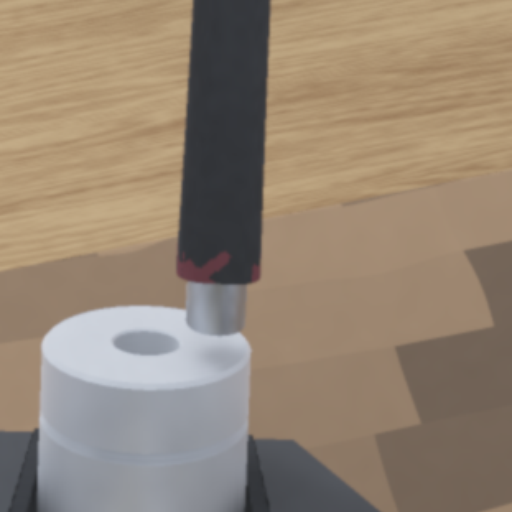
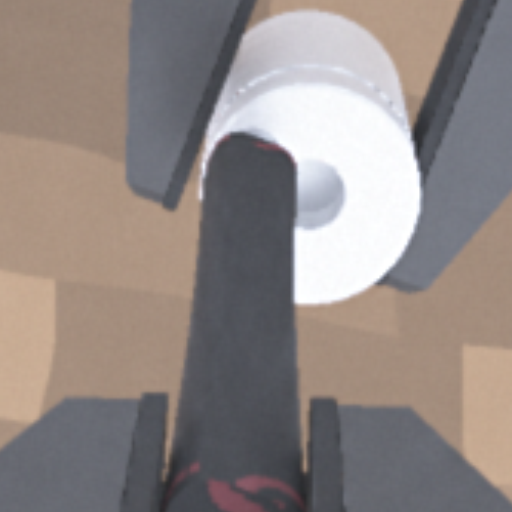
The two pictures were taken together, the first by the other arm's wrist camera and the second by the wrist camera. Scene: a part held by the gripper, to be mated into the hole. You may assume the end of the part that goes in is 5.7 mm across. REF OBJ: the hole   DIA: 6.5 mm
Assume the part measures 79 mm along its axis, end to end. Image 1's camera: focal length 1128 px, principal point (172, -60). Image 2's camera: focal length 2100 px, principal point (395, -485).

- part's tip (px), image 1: (215, 324)
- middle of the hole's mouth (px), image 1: (146, 341)
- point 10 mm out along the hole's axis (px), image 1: (150, 239)
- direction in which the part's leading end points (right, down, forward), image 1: [-0.05, 1.00, 0.06]
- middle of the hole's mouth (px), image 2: (309, 195)
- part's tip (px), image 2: (251, 158)
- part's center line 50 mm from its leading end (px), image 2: (241, 357)
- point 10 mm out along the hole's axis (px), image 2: (311, 231)
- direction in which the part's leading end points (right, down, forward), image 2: [-0.05, 0.04, 1.00]
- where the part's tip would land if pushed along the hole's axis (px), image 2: (252, 149)
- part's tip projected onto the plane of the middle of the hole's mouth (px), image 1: (214, 351)
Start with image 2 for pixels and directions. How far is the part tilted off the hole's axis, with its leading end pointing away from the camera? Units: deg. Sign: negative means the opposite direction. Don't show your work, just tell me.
+2
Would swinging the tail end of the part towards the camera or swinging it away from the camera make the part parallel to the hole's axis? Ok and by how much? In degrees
away, 2°
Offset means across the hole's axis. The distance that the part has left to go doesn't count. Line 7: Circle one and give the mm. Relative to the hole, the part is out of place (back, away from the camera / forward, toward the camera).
Forward, toward the camera, 4.2 mm
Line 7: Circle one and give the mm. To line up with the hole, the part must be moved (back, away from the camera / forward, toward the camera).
Back, away from the camera, 4.2 mm
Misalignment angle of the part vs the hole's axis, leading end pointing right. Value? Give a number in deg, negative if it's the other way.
0
